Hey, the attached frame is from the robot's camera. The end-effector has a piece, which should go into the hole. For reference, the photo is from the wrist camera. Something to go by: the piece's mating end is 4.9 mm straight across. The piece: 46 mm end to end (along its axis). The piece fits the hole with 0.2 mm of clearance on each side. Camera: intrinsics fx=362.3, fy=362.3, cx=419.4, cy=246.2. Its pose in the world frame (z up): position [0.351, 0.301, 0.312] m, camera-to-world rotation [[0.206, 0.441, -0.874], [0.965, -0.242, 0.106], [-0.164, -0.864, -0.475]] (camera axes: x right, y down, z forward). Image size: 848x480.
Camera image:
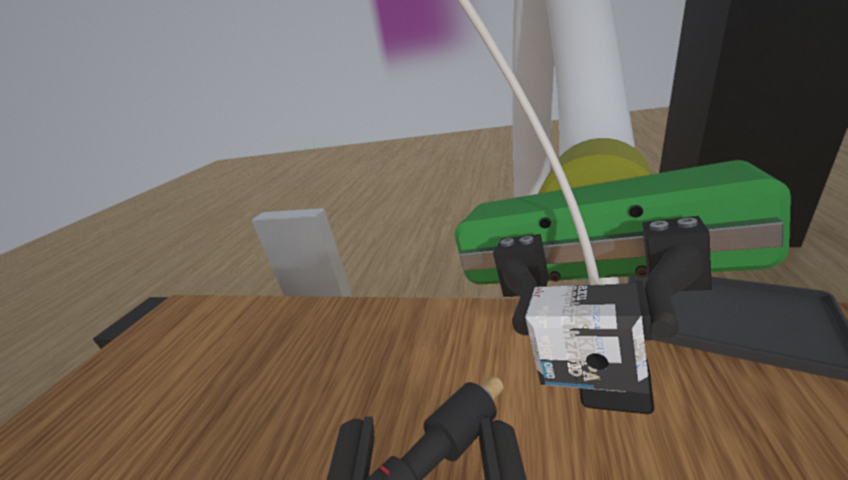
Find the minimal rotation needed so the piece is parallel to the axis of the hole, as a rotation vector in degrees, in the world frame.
[-1, 3, 19]

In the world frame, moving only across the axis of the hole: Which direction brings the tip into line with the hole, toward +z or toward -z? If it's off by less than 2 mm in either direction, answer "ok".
+z

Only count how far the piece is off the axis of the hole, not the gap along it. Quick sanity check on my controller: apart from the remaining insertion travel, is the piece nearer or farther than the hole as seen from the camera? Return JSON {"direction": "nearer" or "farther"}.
{"direction": "farther"}

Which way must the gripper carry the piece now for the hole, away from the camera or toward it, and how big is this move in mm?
Toward the camera, 15.0 mm.

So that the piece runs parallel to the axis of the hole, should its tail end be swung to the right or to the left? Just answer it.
Right

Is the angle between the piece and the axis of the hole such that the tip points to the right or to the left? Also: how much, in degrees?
Right, 19°

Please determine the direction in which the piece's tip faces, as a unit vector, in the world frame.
[-0.56, 0.82, -0.14]

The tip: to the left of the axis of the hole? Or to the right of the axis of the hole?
Left

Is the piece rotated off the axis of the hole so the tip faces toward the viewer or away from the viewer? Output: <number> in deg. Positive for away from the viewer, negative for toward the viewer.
-1

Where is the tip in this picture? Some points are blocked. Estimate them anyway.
(496, 383)

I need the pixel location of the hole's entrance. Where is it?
(597, 361)

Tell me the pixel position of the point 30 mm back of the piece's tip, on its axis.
(424, 455)

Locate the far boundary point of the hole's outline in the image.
(594, 369)

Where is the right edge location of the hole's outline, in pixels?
(608, 364)

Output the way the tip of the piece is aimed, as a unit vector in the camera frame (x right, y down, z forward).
[0.70, -0.32, 0.64]

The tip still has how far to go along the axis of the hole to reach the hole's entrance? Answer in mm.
2.9 mm

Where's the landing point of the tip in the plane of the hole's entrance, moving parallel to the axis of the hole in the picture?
(498, 376)
